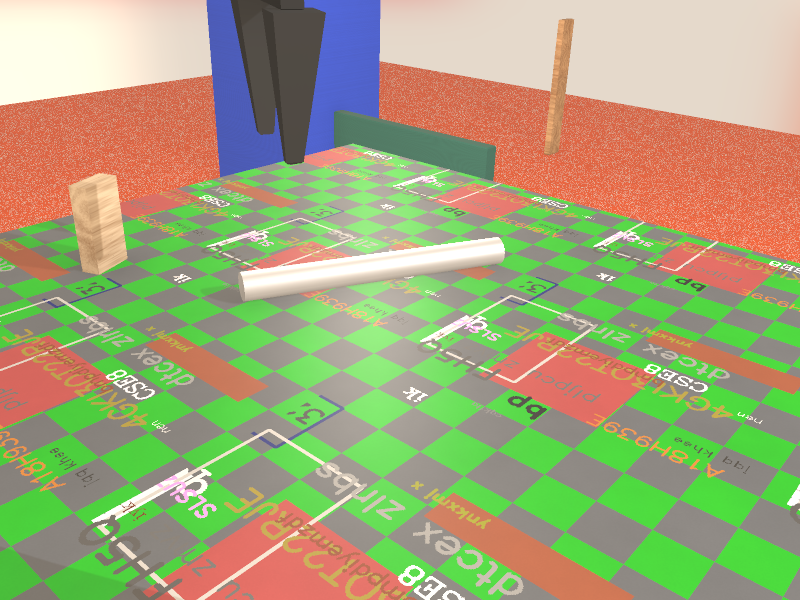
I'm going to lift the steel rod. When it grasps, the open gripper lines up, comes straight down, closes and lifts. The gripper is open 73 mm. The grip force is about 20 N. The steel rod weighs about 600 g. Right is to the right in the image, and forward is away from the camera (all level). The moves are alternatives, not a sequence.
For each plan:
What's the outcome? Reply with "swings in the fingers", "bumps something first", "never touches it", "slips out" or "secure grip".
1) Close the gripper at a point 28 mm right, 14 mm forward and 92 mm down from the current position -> slips out
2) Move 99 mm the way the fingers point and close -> swings in the fingers
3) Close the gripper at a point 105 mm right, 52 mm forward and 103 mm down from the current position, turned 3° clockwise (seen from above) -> swings in the fingers
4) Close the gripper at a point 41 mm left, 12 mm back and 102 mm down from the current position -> never touches it
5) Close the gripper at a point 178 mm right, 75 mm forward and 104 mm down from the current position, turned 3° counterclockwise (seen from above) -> never touches it
